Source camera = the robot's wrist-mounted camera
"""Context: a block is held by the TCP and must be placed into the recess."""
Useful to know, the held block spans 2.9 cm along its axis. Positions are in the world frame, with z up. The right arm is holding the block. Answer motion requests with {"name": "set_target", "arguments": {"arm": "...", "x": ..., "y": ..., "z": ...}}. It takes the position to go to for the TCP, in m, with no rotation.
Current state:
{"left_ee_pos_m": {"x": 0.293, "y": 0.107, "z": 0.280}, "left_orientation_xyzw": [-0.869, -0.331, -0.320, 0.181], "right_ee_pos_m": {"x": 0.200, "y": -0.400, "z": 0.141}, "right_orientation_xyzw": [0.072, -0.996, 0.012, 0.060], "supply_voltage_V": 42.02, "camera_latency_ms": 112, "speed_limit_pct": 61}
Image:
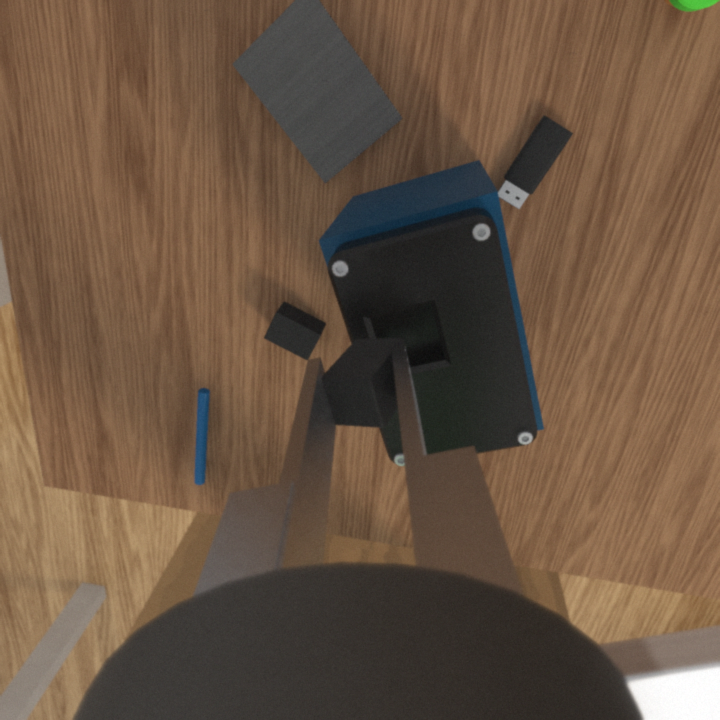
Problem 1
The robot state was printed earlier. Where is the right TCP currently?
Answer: {"x": 0.200, "y": -0.400, "z": 0.141}
